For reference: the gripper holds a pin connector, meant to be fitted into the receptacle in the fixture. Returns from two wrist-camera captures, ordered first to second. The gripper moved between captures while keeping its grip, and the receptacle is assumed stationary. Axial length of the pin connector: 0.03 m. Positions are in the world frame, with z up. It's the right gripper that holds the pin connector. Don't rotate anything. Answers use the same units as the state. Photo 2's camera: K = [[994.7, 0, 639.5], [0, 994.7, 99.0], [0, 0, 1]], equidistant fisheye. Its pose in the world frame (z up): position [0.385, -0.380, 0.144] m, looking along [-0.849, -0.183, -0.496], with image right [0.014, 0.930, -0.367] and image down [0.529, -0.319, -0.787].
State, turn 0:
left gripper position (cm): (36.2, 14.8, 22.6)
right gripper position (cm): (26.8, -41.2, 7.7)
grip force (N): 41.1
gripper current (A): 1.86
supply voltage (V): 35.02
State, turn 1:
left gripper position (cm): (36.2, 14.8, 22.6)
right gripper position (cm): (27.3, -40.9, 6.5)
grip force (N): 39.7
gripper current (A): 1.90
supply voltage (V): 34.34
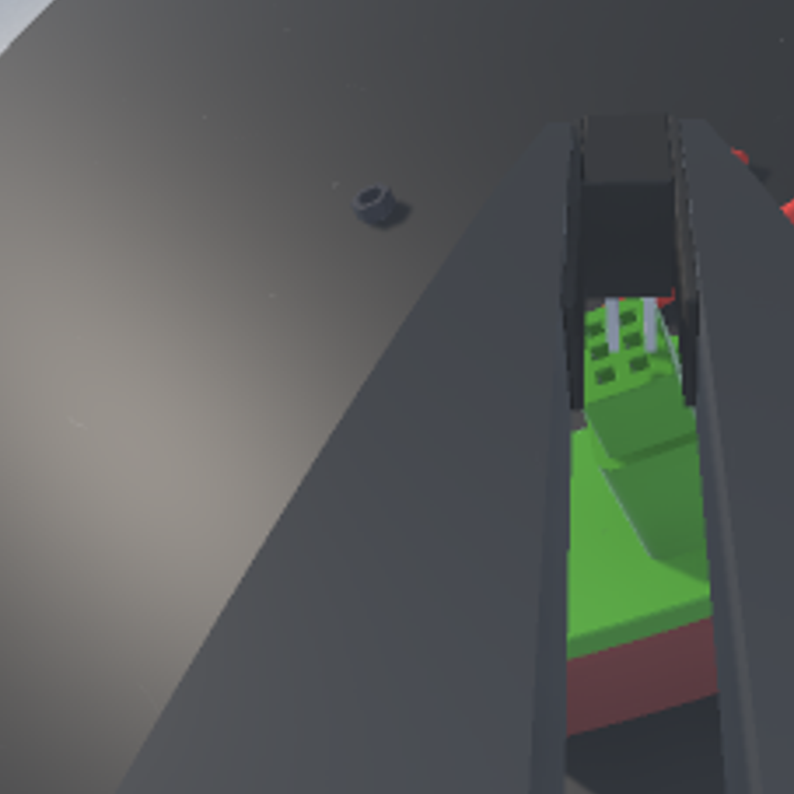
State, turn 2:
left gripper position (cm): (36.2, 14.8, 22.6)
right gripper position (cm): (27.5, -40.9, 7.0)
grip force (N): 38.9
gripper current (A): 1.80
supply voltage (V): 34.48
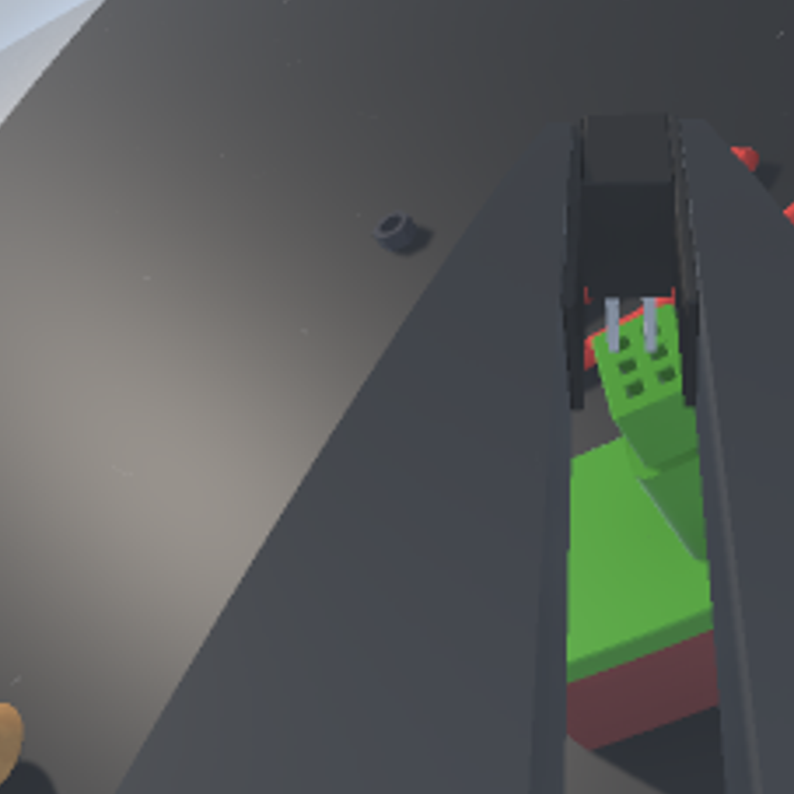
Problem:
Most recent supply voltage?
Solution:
34.48 V
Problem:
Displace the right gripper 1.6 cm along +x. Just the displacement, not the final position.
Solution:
(1.6, 0.0, 0.0)
